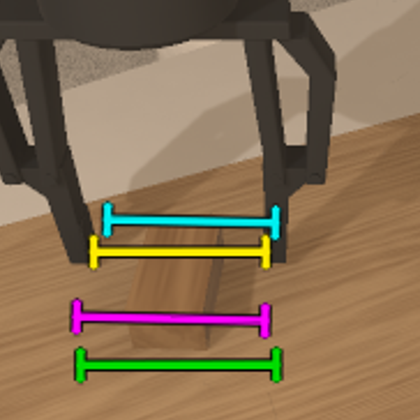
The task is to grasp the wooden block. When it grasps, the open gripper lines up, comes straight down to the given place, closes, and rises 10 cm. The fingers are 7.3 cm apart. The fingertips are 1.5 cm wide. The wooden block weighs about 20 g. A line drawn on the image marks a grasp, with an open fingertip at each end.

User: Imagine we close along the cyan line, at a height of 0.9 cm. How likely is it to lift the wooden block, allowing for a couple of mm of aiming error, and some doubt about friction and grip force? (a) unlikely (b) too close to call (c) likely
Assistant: a
